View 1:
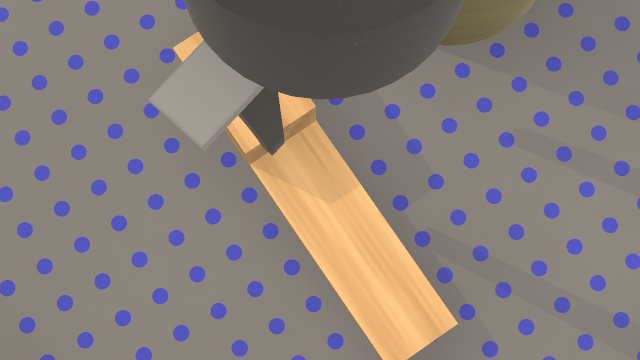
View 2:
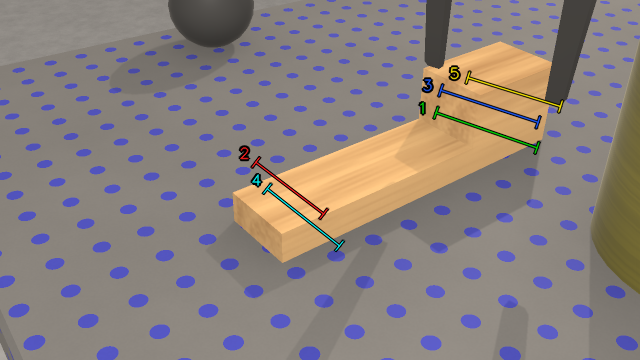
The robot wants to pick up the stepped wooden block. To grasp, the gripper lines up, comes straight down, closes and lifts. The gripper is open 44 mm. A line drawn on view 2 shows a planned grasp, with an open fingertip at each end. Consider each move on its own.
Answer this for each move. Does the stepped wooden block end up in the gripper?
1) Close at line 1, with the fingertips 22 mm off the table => No.
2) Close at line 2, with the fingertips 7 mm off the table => No.
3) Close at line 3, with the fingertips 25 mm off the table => No.
